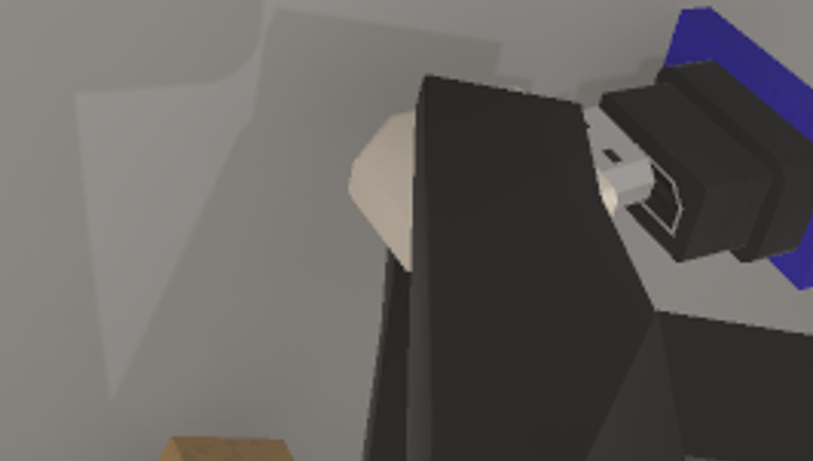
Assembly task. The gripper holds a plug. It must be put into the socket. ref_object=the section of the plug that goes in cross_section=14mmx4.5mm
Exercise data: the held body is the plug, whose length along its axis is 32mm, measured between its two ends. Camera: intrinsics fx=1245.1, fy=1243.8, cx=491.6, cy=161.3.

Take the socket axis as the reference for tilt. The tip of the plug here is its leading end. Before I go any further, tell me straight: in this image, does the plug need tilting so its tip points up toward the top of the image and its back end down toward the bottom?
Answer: No

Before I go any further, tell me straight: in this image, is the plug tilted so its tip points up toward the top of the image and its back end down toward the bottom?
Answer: Yes

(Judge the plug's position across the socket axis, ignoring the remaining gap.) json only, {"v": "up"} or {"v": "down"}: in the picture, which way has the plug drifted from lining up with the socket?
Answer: {"v": "up"}

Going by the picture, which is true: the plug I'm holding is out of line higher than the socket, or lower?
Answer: higher

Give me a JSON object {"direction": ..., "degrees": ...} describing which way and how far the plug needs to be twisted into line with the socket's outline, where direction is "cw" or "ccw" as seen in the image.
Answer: {"direction": "ccw", "degrees": 5}

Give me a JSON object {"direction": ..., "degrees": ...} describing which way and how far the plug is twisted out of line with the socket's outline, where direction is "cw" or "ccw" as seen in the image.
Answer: {"direction": "cw", "degrees": 5}

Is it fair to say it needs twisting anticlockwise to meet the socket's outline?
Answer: Yes

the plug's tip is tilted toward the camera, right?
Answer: no
